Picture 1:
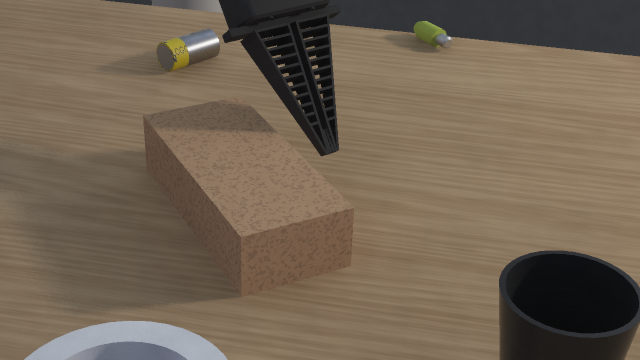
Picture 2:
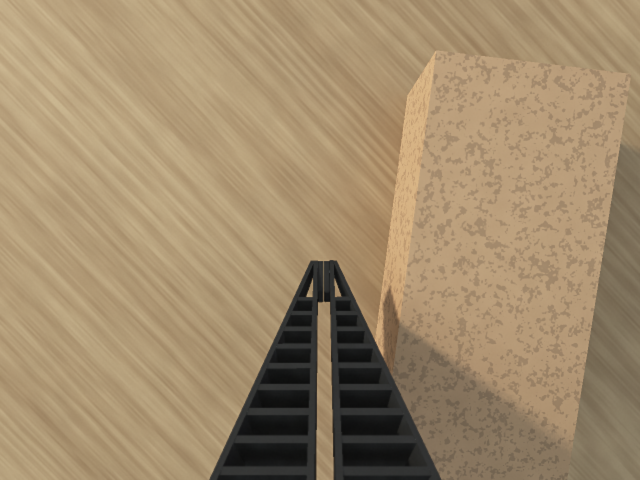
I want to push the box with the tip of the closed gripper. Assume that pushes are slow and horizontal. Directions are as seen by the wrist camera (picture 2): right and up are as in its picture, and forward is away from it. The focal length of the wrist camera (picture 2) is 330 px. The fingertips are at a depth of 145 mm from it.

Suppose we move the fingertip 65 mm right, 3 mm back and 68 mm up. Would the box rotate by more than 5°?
Yes.

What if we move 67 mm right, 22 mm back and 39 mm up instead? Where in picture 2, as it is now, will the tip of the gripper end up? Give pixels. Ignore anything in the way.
(504, 165)

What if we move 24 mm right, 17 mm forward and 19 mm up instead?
(372, 224)

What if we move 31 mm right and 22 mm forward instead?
(383, 262)

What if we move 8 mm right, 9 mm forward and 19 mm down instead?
(341, 306)
